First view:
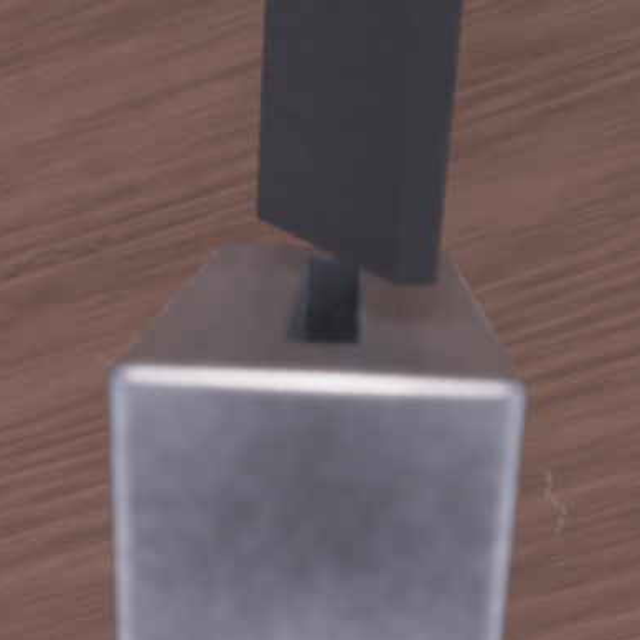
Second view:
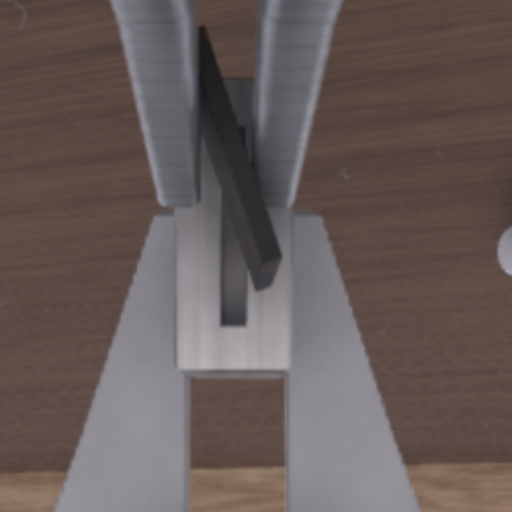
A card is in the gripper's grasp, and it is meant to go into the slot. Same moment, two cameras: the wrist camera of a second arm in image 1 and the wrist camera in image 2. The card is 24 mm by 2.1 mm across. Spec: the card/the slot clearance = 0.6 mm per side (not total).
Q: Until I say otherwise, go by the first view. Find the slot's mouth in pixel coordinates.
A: (329, 291)
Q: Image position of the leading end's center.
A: (330, 246)
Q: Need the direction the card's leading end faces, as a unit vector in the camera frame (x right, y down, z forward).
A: [-0.07, 0.94, 0.34]
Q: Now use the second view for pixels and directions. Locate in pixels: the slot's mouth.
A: (233, 226)
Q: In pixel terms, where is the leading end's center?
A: (232, 199)
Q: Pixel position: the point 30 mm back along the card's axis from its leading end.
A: (234, 149)
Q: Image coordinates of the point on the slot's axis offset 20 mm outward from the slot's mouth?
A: (229, 200)
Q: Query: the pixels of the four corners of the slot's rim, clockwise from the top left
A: (221, 126), (246, 126), (245, 325), (221, 325)
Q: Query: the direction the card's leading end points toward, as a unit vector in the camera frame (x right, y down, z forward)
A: [0.00, -0.12, 0.99]
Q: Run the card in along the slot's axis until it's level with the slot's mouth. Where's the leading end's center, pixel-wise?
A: (232, 201)
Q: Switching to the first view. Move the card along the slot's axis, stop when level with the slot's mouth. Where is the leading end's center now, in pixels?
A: (329, 282)
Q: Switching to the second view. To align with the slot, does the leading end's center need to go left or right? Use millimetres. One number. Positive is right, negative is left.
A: 0.1
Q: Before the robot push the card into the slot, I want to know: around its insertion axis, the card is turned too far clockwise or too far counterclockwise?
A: Too far counterclockwise
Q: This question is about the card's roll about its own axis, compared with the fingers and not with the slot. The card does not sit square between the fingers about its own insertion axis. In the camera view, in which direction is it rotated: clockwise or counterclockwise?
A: Counterclockwise
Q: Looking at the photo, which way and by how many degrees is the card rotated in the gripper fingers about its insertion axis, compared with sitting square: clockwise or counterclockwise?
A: counterclockwise, 19°
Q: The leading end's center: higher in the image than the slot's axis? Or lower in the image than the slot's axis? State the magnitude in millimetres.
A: higher, 3.2 mm
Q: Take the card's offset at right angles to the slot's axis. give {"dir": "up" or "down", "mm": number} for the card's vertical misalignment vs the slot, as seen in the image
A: {"dir": "up", "mm": 3.2}
